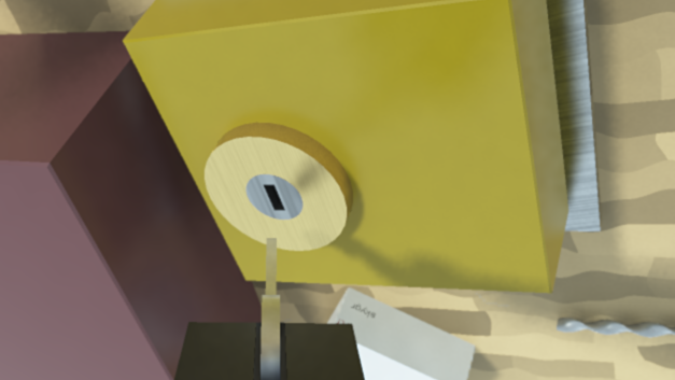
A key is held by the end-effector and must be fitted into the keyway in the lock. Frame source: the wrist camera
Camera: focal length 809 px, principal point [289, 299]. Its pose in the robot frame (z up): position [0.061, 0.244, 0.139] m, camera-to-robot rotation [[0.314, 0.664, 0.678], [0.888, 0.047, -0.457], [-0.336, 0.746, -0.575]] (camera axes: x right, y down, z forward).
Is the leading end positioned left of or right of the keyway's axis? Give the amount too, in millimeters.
Right, 3.4 mm

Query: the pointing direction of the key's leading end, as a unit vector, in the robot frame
[0.01, -0.37, -0.93]

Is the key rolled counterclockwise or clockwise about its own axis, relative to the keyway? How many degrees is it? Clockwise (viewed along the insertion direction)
Clockwise, 19°

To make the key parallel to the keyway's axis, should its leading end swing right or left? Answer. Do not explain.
Right

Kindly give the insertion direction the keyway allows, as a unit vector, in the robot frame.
[0.00, 0.00, -1.00]

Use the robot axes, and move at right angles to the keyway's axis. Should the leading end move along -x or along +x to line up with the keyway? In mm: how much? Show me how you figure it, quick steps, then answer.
Move right ≈ -3.4 mm, along [0.62, 0.78, 0.00]
Move farther from the camera ≈ -2.9 mm, along [0.78, -0.62, 0.00]
x: -3.4 × 0.62 + -2.9 × 0.78 = -4.4 mm
So: -x, 4.4 mm

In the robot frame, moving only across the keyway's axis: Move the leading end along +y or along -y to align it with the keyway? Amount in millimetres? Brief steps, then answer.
Move right ≈ -3.4 mm, along [0.62, 0.78, 0.00]
Move farther from the camera ≈ -2.9 mm, along [0.78, -0.62, 0.00]
y: -3.4 × 0.78 + -2.9 × -0.62 = -0.9 mm
So: -y, 0.9 mm

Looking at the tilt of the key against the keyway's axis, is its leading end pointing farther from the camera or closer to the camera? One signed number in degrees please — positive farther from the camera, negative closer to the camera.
14

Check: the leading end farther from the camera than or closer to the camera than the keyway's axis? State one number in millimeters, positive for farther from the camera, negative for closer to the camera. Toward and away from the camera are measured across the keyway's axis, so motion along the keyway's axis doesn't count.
2.9

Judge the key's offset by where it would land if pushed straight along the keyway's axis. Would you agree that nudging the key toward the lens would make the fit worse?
No

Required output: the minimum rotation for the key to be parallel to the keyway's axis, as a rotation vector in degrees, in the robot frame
[22, 1, 0]
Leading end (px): [271, 241]
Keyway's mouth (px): [274, 197]
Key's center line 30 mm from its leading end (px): [270, 355]
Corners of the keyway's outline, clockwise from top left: [263, 184], [274, 184], [285, 210], [274, 210]
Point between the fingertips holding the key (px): [270, 376]
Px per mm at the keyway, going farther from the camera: 3.3
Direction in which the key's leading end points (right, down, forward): [-0.01, -0.70, 0.71]
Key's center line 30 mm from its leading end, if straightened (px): [212, 361]
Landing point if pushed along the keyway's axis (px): [285, 213]
